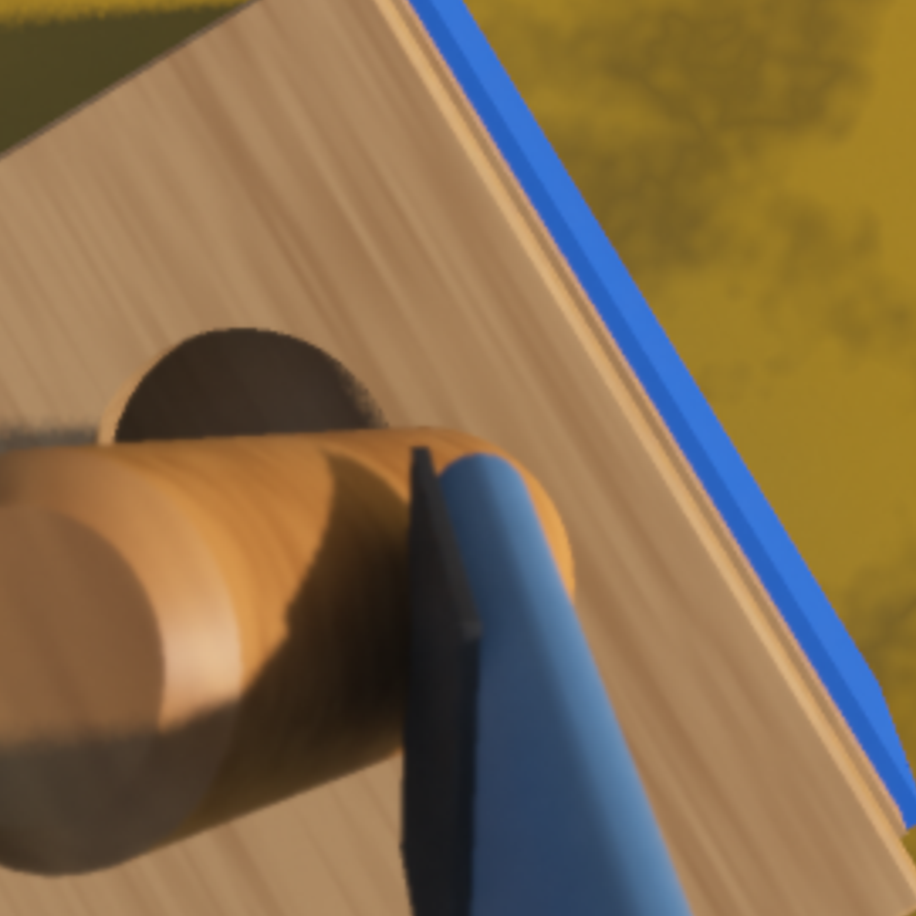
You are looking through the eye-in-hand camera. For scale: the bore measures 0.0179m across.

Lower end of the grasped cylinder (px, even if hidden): (439, 575)
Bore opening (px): (243, 488)
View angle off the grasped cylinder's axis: 18.6 deg
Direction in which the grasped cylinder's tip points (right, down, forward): [0.39, 0.09, 0.92]
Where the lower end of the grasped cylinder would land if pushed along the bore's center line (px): (455, 550)
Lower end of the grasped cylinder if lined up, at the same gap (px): (214, 509)

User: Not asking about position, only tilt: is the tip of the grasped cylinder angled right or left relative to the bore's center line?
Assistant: Right

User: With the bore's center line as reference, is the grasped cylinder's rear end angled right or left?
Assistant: Left

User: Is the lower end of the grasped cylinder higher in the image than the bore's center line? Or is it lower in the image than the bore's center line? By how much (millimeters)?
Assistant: 3.1 mm lower

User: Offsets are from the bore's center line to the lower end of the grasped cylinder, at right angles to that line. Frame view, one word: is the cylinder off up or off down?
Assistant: down

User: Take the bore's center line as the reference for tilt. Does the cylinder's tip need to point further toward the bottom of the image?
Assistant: No

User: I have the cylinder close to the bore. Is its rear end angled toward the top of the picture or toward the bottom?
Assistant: Top
